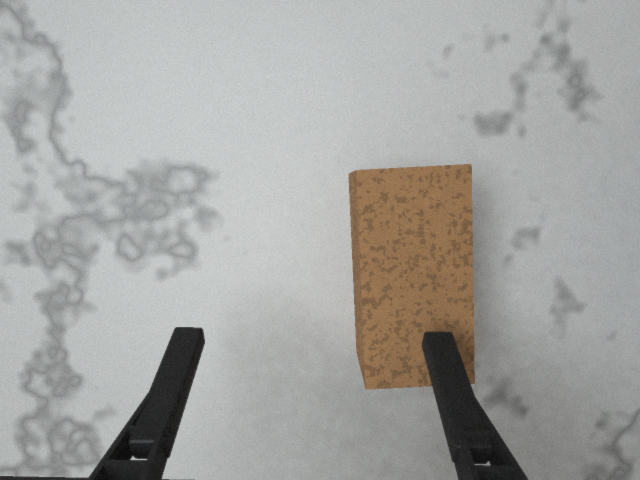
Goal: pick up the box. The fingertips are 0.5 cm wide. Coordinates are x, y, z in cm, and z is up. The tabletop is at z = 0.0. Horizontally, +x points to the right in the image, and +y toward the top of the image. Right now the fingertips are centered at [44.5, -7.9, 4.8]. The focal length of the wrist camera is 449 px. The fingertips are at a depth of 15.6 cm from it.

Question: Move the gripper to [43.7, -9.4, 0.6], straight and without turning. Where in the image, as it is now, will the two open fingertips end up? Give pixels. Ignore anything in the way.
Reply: [210, 337] and [381, 340]

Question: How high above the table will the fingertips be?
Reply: 0.6 cm

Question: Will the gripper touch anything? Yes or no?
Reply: Yes
